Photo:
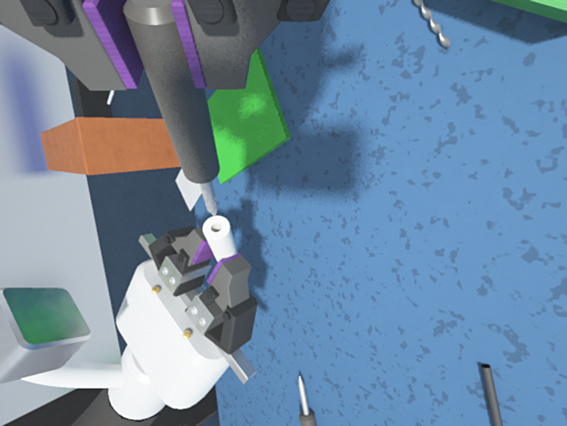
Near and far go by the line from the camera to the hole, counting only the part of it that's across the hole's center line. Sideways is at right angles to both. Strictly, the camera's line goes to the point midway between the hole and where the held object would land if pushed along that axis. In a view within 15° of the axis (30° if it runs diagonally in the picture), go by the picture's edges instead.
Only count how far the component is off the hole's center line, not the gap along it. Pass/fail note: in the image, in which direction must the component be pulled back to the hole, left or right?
Left
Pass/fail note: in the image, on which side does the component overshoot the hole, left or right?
Right
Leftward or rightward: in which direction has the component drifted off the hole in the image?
Rightward
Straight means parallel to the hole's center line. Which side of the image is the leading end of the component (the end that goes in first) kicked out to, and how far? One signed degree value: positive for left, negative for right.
2.2°
